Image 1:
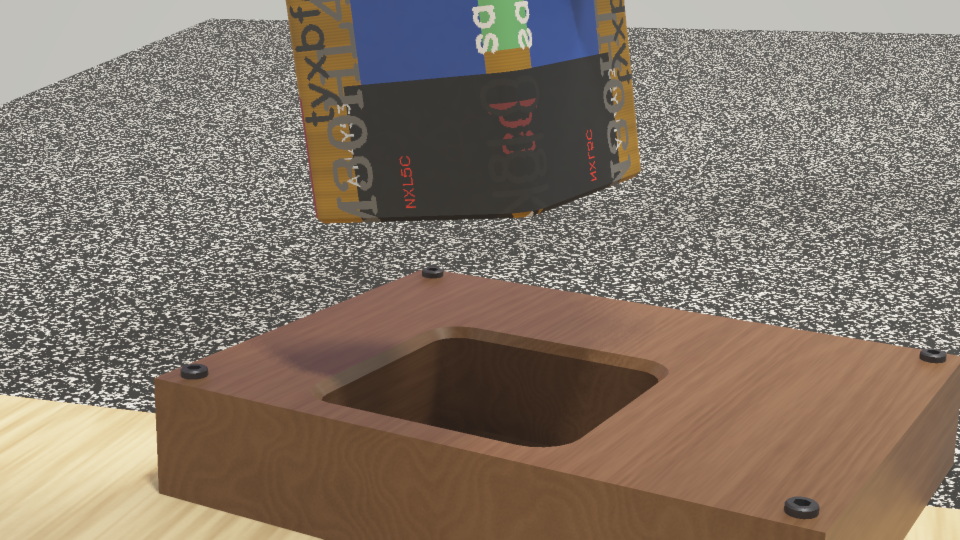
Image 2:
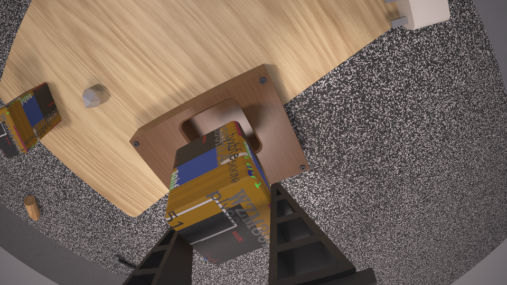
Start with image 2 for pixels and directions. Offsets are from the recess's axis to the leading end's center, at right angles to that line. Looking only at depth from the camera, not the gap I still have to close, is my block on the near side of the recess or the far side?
It's on the near side.

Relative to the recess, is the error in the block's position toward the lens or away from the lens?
Toward the lens

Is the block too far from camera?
No

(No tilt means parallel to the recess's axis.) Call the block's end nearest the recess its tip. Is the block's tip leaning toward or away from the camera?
It's leaning away from the camera.

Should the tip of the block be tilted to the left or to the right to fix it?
The tip should be tilted to the right.

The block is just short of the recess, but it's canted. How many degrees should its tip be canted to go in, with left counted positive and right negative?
-7°

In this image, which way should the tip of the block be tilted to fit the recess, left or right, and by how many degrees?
Right, 7 degrees

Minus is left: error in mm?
2.6 mm

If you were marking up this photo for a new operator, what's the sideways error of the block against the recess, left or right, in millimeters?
Right, 2.6 mm
